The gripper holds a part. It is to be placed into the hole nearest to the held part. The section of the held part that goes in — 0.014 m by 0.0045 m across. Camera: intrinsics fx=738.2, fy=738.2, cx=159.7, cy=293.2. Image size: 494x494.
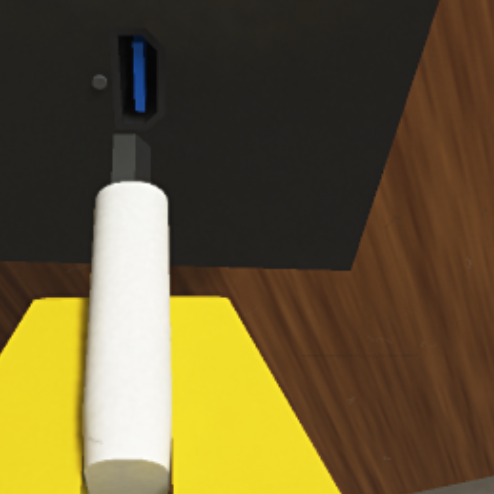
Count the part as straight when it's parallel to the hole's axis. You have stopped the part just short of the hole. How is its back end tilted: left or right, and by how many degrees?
Right, 3°

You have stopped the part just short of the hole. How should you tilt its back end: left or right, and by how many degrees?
Left, 3°

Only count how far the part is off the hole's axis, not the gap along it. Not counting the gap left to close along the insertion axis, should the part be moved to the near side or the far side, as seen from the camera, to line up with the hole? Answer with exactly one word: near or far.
near

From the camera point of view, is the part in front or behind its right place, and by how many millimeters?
Behind, 4.9 mm

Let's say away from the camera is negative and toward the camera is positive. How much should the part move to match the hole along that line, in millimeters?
+4.9 mm
